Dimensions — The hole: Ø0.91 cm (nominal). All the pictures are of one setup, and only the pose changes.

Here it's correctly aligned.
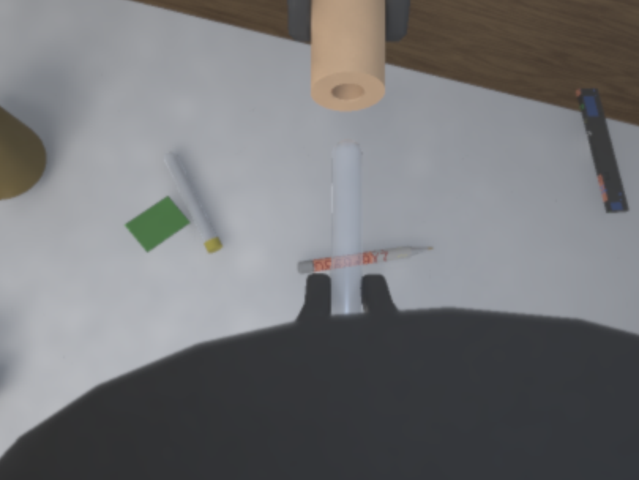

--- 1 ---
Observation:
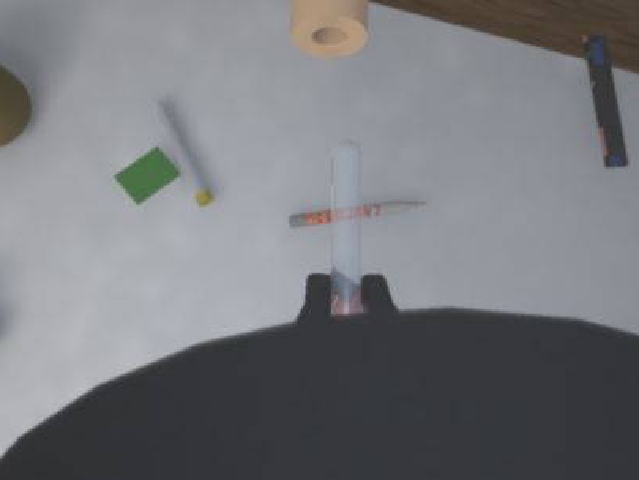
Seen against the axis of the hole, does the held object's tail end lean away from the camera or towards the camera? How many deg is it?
Towards, 5.5°
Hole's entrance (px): (329, 37)

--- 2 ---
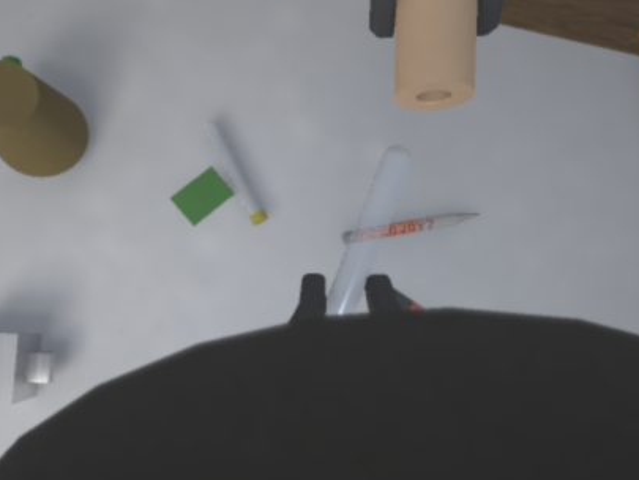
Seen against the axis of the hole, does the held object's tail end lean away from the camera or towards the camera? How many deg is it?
Towards, 7.1°
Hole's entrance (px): (433, 97)

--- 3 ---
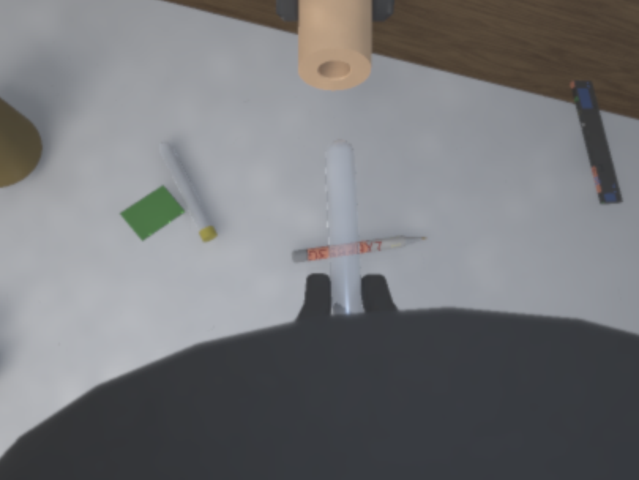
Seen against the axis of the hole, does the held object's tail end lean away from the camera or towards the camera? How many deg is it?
Towards, 0.3°
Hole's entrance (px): (334, 70)

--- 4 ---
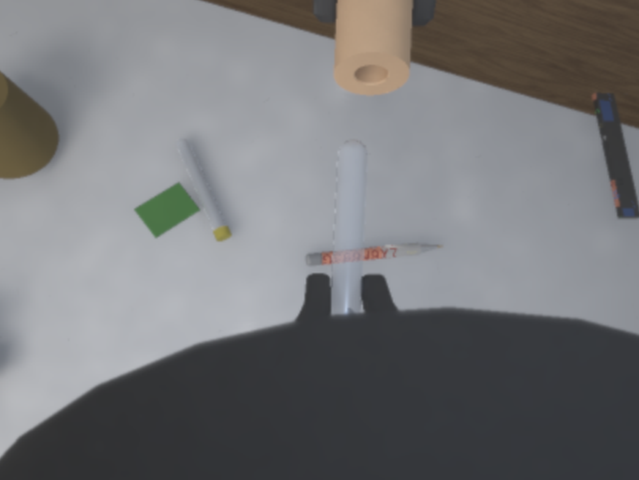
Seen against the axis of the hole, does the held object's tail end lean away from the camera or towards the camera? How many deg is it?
0.0°
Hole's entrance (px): (371, 75)

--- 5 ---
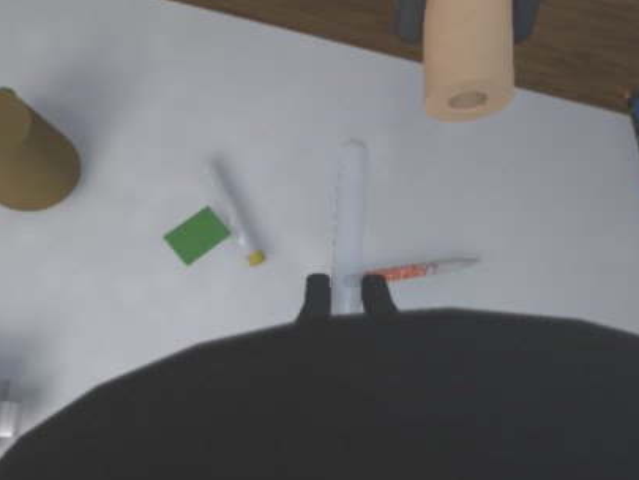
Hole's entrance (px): (467, 102)

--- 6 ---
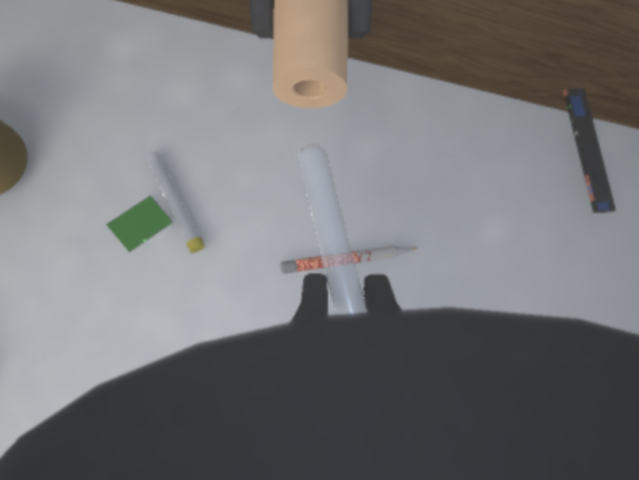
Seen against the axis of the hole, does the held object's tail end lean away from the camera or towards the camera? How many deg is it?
Towards, 1.0°
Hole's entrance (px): (309, 89)

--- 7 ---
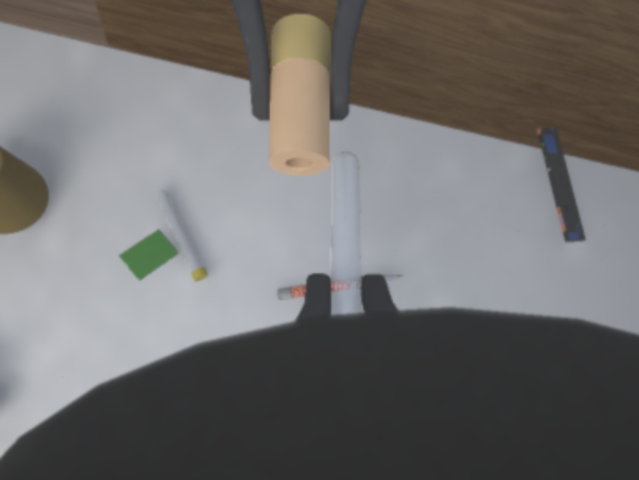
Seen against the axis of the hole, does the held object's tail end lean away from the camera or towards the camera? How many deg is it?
Towards, 11.7°
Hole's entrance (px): (299, 163)
